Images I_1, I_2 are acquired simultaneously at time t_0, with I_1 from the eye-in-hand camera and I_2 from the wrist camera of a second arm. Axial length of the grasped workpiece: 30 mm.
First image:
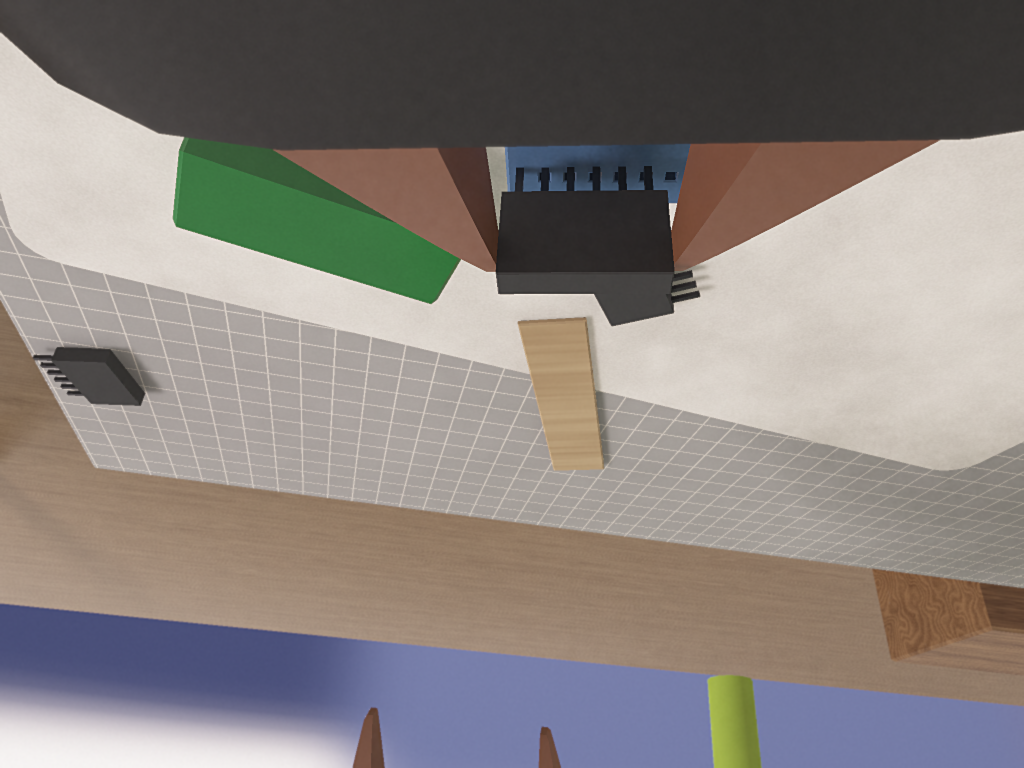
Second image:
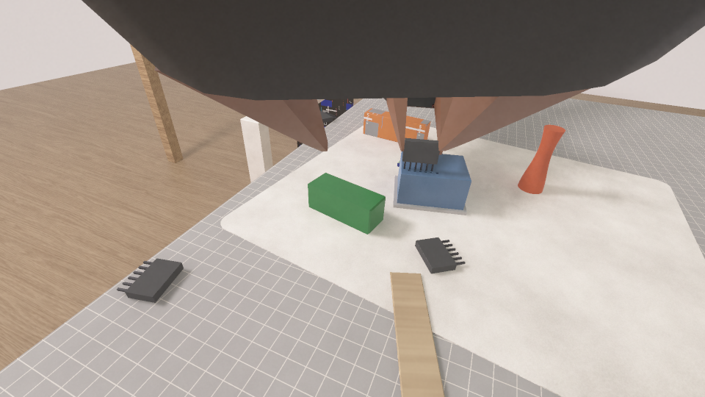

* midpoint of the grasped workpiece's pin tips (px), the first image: [583, 169]
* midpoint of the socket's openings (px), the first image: [607, 177]
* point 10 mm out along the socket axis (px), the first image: [608, 213]
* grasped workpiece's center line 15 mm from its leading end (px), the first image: [583, 224]
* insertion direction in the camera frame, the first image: [0.05, -0.85, 0.53]
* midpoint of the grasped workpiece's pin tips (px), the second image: [417, 169]
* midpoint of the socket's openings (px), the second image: [423, 171]
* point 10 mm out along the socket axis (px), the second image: [425, 162]
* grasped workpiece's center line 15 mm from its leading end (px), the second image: [420, 155]
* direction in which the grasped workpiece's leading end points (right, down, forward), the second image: [-0.04, 0.82, 0.57]
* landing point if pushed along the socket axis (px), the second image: [417, 170]
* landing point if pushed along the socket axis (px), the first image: [583, 169]

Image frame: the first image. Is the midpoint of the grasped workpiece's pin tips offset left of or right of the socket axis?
left

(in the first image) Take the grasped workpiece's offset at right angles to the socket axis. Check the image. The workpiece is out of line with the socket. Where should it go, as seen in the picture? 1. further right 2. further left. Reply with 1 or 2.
1

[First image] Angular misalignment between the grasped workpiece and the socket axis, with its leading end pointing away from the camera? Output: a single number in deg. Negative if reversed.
0

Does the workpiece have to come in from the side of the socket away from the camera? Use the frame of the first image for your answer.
No

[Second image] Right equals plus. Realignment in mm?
5.1 mm

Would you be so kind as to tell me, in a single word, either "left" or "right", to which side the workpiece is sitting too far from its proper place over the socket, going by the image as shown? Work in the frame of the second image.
left
